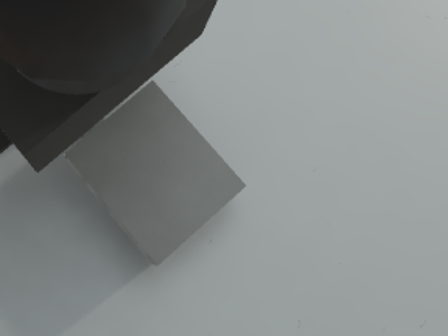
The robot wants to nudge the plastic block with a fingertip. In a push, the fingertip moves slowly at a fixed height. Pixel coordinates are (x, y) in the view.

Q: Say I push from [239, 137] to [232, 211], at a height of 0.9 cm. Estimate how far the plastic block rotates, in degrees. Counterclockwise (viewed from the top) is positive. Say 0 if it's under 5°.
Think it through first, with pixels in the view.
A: In the view, it goes mostly down.
The center of mass is at [152, 174].
The push's line passes right of the center of mass.
Pushing down, right of the center of mass, turns it clockwise.
Answer: -16
